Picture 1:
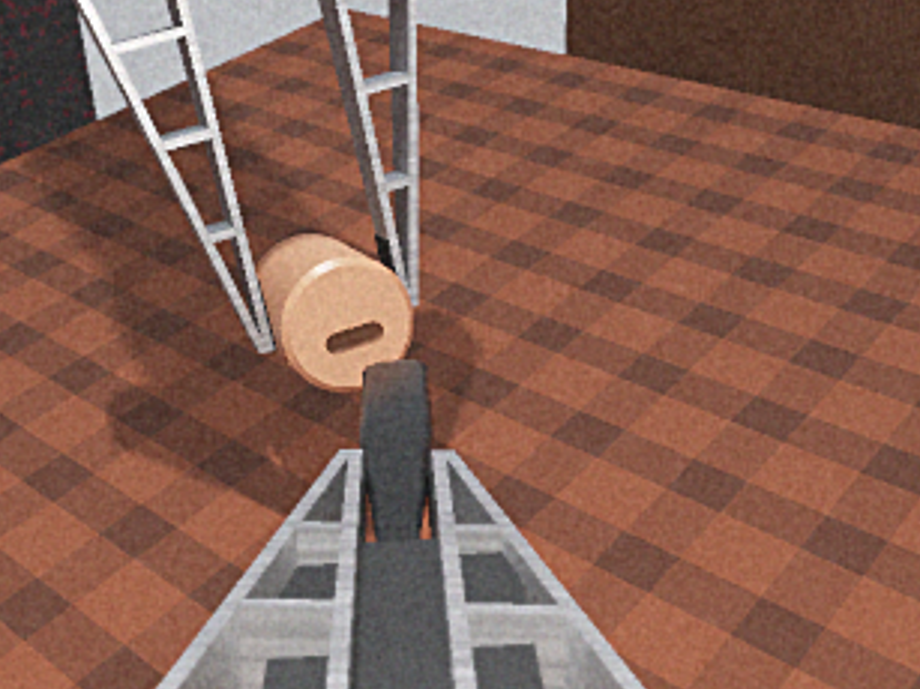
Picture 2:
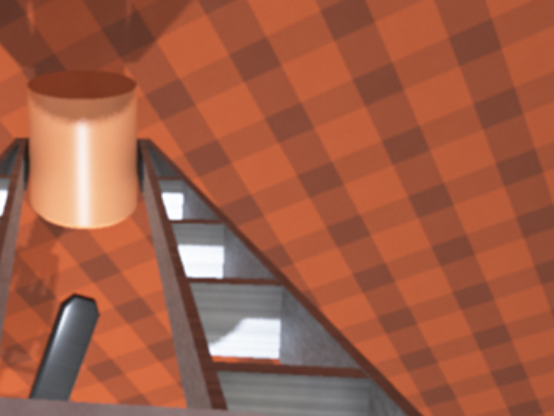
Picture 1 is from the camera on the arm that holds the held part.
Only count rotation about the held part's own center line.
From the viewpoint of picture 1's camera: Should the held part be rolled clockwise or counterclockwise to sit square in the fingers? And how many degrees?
5 degrees clockwise
